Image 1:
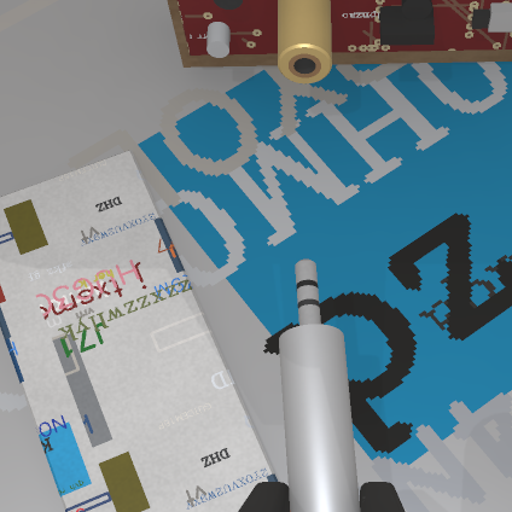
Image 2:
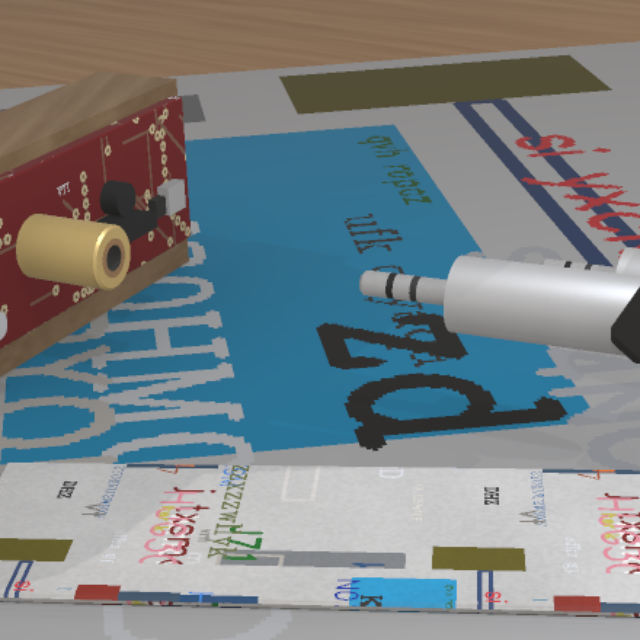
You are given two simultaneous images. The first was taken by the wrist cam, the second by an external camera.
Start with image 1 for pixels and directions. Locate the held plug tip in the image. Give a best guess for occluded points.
(305, 262)
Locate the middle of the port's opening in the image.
(304, 65)
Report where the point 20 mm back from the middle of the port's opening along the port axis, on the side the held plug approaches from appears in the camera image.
(305, 156)
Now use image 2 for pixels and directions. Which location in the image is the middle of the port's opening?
(113, 258)
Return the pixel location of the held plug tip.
(362, 282)
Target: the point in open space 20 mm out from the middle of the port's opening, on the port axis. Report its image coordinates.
(225, 275)
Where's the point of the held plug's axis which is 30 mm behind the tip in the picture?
(570, 308)
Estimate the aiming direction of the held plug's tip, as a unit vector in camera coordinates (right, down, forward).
[-0.89, -0.19, 0.41]
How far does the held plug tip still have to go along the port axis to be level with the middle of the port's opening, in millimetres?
42.8 mm
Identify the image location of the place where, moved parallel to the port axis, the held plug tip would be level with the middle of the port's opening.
(112, 244)
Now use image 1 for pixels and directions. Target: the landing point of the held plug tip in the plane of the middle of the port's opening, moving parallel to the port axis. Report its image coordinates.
(303, 56)
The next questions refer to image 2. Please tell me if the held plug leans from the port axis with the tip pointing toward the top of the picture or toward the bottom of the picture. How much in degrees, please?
Down, 1 deg
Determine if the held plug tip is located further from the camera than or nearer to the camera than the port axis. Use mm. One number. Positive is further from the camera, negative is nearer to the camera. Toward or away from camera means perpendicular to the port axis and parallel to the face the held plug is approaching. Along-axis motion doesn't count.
-1.0
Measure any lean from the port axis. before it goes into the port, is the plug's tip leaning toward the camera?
yes
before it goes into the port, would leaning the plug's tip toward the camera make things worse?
yes
